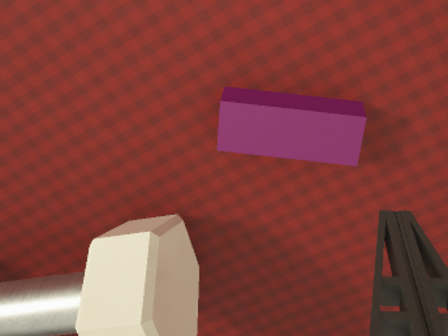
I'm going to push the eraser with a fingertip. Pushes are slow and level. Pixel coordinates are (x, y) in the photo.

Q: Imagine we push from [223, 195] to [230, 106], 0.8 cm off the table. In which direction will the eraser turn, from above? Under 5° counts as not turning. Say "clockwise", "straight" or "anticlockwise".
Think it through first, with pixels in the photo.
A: In the photo, it goes mostly up.
The center of mass is at [290, 125].
The push's line passes left of the center of mass.
Pushing up, left of the center of mass, turns it clockwise.
Answer: clockwise
